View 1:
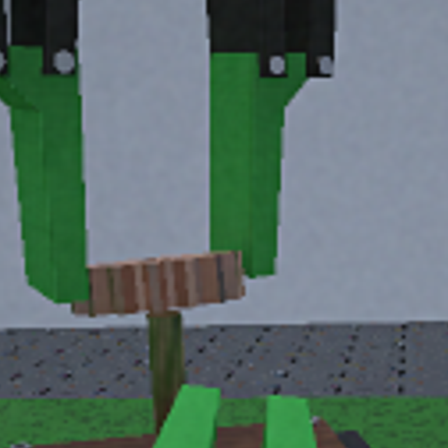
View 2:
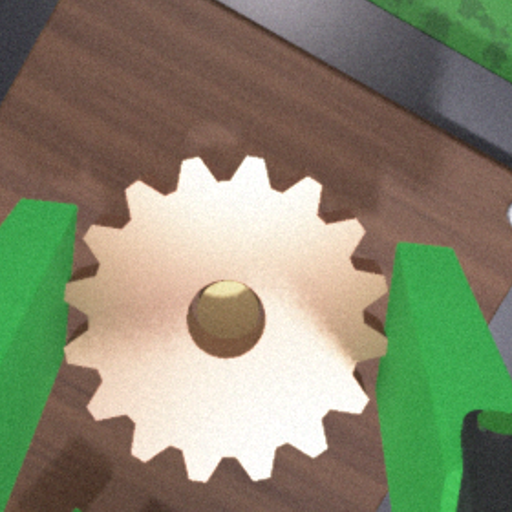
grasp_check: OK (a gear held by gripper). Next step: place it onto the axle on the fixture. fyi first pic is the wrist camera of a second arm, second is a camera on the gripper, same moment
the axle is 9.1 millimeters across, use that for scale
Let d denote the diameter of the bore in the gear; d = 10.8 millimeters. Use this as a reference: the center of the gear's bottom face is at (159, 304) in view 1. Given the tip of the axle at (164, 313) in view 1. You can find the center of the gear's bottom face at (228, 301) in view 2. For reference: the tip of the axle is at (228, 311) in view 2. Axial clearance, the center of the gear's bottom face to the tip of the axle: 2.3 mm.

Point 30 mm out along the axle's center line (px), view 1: (156, 197)
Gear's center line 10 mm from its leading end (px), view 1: (155, 266)
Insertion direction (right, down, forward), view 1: [0.05, 0.99, 0.14]
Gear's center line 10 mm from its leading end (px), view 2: (226, 316)
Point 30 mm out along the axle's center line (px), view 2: (219, 385)
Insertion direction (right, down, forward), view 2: [-0.01, -0.10, 0.99]
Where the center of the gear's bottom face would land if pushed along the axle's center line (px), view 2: (229, 296)
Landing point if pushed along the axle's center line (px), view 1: (160, 312)

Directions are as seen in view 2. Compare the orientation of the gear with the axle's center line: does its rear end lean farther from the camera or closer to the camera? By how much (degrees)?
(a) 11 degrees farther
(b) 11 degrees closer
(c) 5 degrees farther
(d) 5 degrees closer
d

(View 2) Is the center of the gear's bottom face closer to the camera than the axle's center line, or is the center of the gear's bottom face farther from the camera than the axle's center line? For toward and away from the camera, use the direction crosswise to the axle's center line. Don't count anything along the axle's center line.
Closer
